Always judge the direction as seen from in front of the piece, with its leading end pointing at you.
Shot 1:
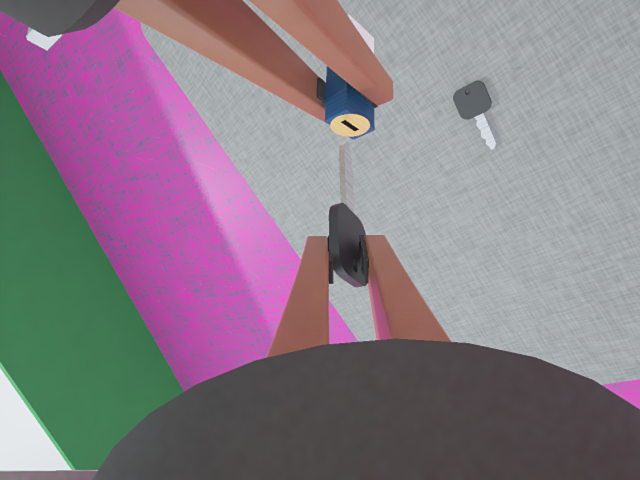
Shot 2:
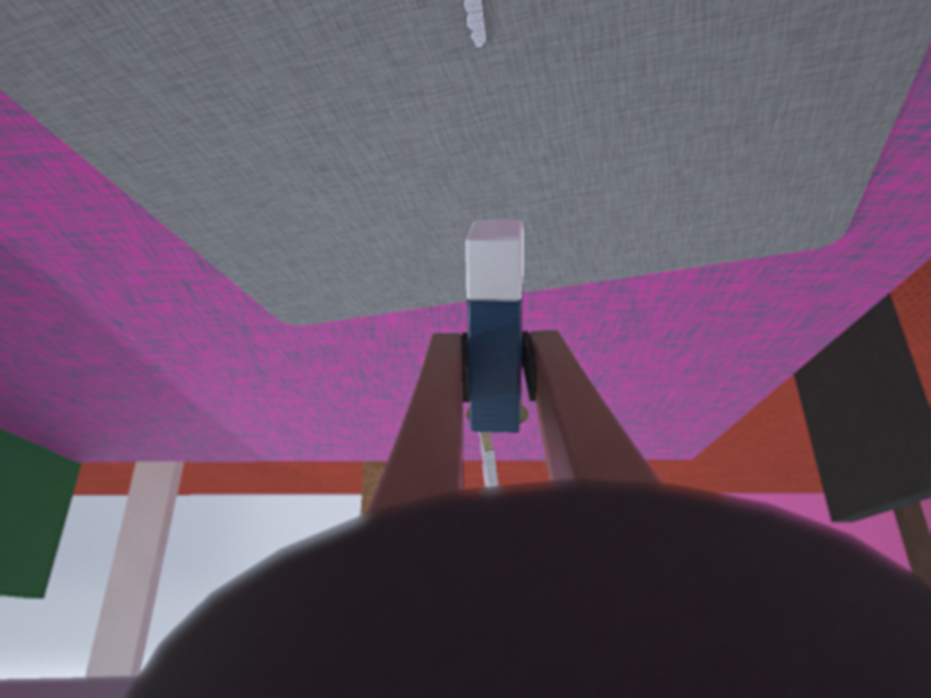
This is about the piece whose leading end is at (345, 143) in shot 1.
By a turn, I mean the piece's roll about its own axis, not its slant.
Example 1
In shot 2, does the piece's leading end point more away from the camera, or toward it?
Toward

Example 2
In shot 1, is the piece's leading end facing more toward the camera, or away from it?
Away

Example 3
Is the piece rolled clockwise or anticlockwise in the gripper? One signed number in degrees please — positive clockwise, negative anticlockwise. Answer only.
+25.8
